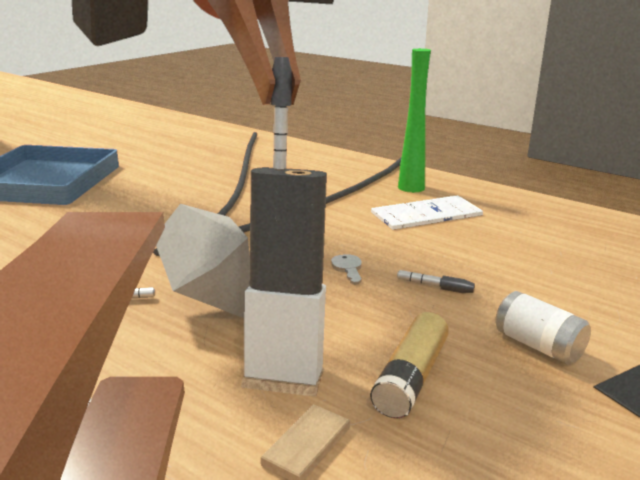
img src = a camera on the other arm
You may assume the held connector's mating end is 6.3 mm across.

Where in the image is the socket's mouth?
(298,172)
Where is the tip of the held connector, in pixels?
(279,169)
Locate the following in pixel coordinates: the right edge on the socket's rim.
(305,172)
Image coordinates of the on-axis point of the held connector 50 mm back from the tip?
(281,59)
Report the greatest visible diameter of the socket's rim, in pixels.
14 px
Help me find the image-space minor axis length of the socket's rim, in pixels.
2 px
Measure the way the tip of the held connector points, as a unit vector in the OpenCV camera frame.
[-0.04, 0.96, 0.28]
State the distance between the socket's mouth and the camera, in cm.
30.9 cm
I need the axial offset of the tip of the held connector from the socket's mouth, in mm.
1.9 mm
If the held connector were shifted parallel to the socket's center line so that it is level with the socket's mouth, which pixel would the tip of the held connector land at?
(279,173)
